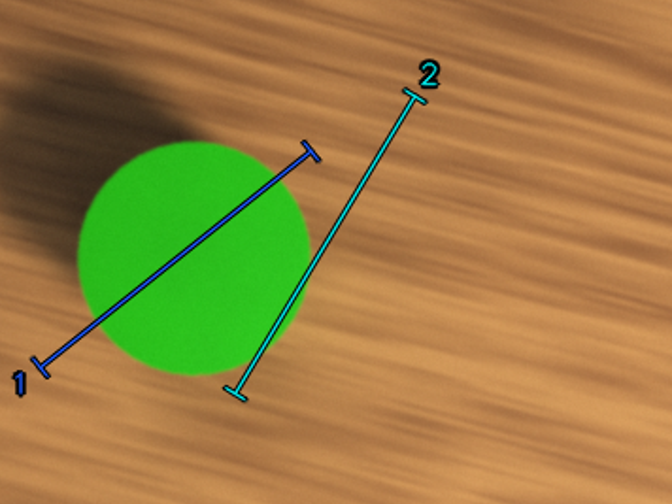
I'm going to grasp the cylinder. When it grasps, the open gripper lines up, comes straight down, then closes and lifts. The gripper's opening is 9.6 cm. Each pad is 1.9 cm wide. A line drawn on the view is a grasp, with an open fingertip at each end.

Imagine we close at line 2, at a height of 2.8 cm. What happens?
A finger catches its edge, and pushes it aside.
